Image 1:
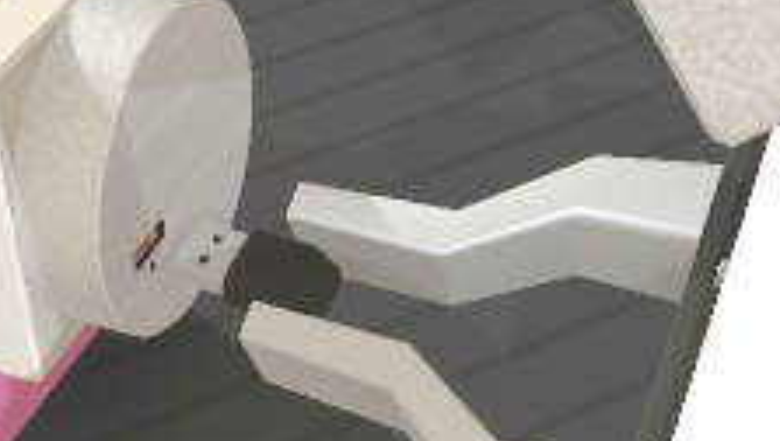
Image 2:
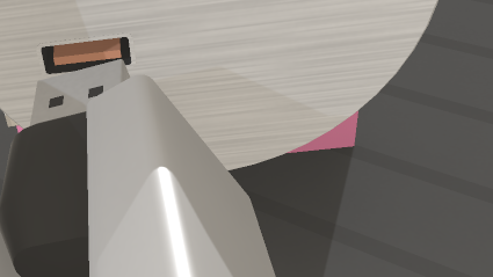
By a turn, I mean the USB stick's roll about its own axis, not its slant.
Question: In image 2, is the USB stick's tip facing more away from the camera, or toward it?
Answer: Away
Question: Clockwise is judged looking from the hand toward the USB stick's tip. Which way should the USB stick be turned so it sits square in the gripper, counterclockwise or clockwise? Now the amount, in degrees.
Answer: Counterclockwise, 15°
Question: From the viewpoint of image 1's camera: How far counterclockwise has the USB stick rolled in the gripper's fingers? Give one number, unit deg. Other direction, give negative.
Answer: -15
